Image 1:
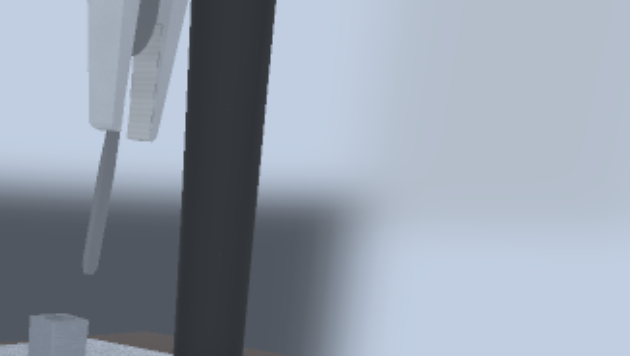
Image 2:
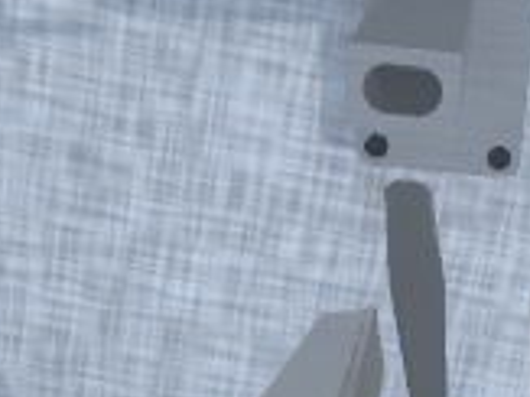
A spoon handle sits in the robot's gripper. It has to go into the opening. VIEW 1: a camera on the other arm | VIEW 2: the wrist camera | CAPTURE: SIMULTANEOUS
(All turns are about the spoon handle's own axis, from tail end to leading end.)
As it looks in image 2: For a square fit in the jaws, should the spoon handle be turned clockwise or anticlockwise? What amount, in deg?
Anticlockwise, 11°
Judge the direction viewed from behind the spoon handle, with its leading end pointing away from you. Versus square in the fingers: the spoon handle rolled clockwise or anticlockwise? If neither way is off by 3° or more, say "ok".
Clockwise
